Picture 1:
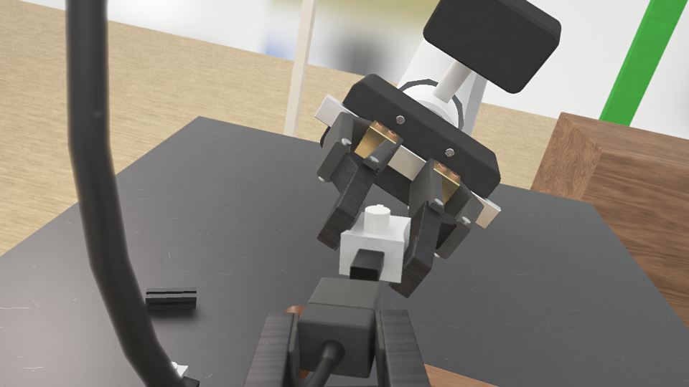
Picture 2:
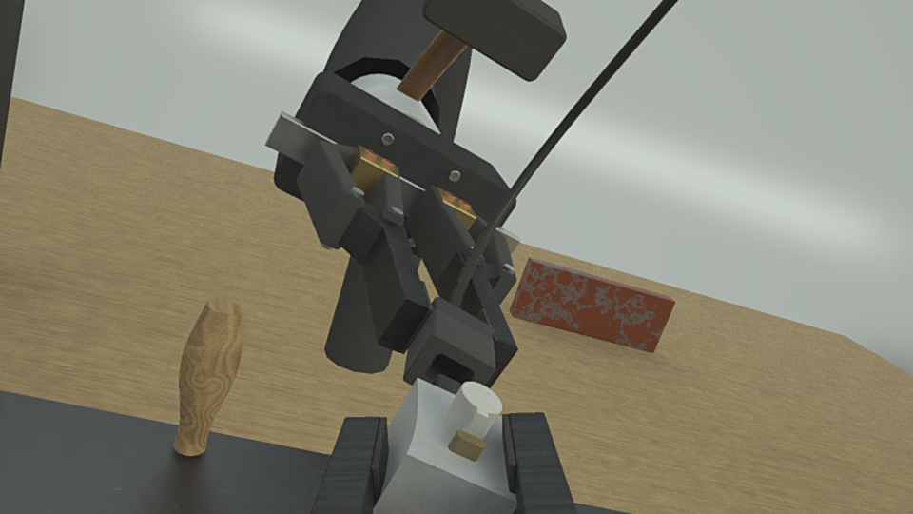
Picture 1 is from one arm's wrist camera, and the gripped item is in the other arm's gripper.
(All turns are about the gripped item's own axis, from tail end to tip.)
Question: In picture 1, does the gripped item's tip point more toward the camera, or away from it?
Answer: Toward
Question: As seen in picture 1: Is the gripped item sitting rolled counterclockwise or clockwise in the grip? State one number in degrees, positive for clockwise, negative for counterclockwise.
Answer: -29
